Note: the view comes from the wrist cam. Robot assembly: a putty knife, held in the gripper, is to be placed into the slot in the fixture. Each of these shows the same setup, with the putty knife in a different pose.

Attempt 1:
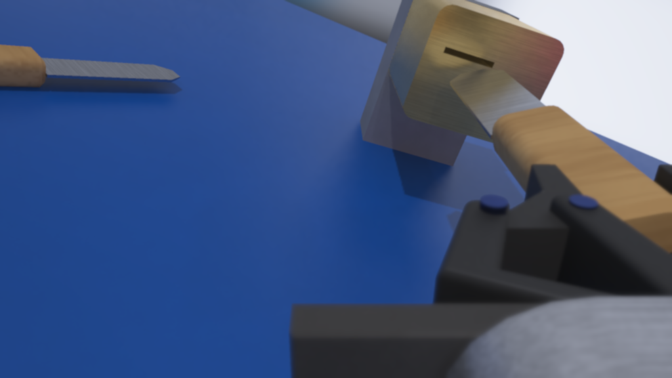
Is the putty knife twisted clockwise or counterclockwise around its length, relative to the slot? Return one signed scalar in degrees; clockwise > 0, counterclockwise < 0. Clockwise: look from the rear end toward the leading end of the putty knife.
-29.8

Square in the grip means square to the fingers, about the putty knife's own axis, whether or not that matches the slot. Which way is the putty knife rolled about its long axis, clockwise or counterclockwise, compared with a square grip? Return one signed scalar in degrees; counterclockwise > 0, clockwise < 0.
12.9

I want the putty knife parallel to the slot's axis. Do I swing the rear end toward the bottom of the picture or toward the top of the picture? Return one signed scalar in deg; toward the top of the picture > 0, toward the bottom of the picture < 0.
0.0

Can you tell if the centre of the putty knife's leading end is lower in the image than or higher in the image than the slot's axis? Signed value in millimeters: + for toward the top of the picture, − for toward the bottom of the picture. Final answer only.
-4.8

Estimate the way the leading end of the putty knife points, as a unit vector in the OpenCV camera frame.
[0.00, -0.46, 0.89]

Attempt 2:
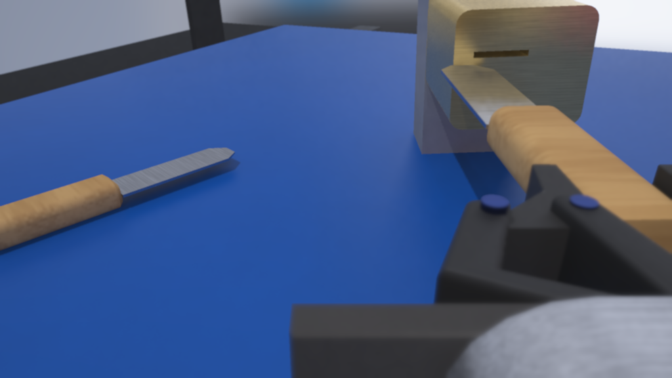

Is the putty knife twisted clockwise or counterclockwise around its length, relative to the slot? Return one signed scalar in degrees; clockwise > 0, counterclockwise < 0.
2.4

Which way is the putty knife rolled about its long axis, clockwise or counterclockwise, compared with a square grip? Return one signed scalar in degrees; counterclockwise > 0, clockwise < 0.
0.0

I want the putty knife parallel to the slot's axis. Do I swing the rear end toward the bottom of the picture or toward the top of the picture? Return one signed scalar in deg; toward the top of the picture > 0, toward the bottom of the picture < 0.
1.1

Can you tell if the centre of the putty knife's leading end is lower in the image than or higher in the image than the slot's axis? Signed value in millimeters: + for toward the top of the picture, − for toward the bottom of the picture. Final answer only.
-4.8

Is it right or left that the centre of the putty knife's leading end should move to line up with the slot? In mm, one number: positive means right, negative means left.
15.4

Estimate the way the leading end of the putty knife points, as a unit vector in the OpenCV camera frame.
[-0.04, -0.48, 0.88]

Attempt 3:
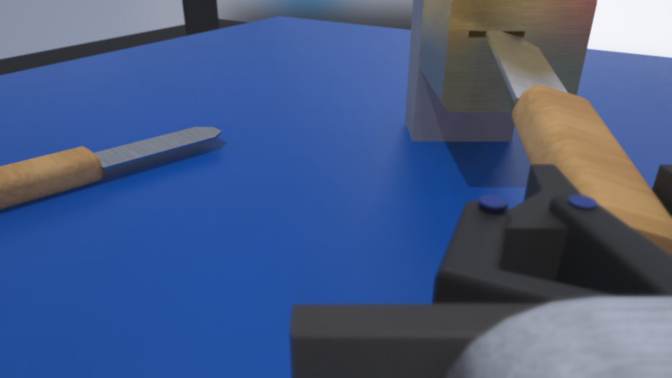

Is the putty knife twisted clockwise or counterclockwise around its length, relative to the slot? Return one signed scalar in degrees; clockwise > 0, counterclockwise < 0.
15.6

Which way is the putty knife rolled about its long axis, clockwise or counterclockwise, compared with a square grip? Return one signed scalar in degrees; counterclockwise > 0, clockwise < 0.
-15.2

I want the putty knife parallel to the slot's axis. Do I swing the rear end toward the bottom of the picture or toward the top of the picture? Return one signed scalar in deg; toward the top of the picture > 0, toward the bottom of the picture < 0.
7.8

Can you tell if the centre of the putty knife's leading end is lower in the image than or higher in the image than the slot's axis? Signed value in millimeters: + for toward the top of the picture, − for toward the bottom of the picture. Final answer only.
0.1

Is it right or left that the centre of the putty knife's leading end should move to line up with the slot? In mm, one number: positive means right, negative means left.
-4.3

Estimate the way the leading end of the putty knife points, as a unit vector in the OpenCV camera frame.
[0.10, -0.57, 0.82]

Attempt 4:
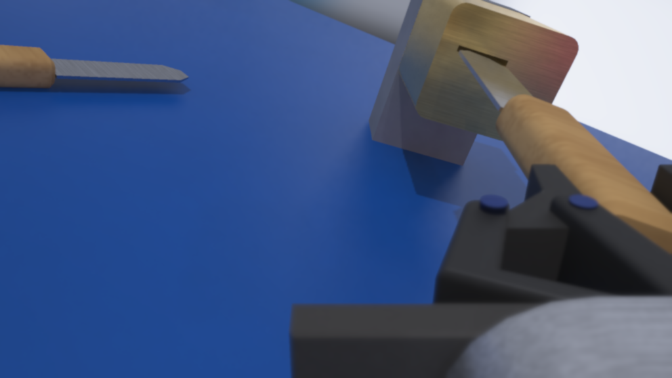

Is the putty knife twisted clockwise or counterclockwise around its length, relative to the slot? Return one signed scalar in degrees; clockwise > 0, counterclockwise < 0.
3.5

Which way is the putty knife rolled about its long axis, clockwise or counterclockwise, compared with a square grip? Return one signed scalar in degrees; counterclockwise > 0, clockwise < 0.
-20.0

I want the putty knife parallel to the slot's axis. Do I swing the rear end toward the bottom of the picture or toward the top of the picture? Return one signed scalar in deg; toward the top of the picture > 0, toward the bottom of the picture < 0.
3.5

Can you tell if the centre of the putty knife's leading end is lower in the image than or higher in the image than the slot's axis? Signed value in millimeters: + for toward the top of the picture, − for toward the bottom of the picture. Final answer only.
1.2

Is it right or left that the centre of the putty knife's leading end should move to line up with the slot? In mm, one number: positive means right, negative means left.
3.0

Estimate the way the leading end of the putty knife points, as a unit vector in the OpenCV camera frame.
[0.01, -0.51, 0.86]

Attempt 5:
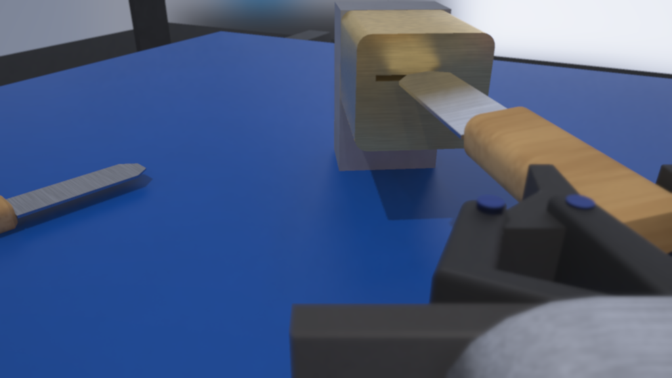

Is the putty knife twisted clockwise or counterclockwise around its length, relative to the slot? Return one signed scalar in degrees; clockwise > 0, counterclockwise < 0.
-7.1

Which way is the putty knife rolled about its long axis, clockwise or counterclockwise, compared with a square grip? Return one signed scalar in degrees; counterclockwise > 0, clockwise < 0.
7.1

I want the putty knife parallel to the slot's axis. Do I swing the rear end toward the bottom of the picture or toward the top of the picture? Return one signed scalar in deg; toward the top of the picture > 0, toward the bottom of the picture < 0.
0.0

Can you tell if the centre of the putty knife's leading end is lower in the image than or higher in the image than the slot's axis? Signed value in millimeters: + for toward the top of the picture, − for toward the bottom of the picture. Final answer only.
1.7

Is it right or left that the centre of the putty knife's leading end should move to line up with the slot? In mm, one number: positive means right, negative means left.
-6.1

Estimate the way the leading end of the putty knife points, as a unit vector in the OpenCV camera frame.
[-0.19, -0.45, 0.87]

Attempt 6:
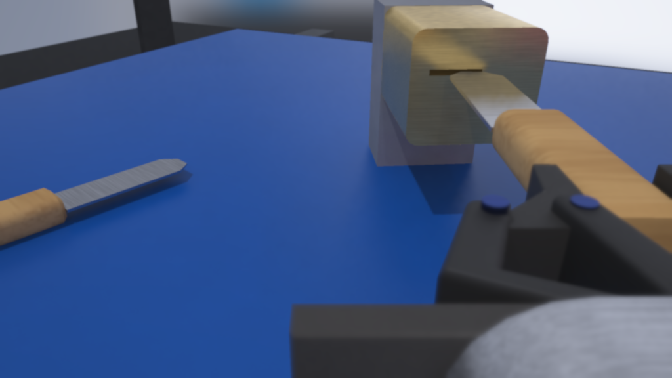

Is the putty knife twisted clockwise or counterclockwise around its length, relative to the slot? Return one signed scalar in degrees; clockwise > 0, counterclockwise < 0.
0.0

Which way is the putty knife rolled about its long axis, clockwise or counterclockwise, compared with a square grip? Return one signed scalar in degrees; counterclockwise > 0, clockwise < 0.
0.0

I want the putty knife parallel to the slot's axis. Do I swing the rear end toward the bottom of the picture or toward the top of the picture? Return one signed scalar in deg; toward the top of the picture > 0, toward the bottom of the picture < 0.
-0.1

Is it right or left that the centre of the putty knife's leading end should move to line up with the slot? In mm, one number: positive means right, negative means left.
-6.4

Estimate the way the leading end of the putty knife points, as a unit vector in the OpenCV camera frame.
[0.00, -0.46, 0.89]

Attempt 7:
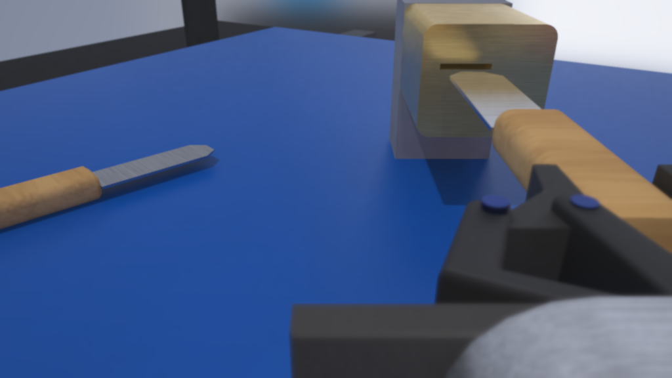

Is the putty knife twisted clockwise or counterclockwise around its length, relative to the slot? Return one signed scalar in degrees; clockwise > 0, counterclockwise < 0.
0.0

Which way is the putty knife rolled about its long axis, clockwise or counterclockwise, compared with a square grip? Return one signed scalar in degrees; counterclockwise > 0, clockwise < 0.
0.0

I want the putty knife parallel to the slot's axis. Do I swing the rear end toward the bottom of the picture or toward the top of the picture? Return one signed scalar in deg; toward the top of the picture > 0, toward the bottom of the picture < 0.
0.0

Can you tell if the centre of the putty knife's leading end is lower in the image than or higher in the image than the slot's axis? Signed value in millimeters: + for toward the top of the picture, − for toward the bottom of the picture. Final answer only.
0.0

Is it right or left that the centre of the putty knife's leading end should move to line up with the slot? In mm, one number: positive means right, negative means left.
0.0

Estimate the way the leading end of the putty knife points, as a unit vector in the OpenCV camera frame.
[0.00, -0.46, 0.89]

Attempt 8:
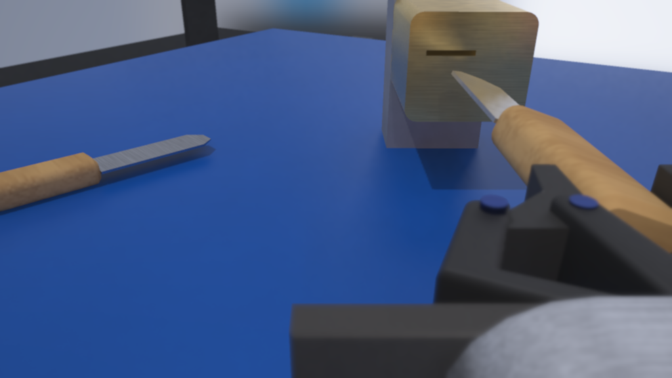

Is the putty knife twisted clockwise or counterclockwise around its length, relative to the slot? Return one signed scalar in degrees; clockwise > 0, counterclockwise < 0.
19.4

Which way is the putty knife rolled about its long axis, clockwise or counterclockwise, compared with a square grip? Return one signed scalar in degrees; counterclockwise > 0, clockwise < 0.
-19.4

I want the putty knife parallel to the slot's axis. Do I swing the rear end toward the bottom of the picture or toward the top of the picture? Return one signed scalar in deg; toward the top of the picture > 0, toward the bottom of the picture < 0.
0.0

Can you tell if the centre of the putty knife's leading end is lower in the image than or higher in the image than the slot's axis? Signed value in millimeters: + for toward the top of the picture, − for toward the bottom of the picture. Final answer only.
-5.0

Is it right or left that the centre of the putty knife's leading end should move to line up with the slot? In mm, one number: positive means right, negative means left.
-4.2

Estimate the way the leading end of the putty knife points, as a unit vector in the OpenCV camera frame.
[0.00, -0.44, 0.90]
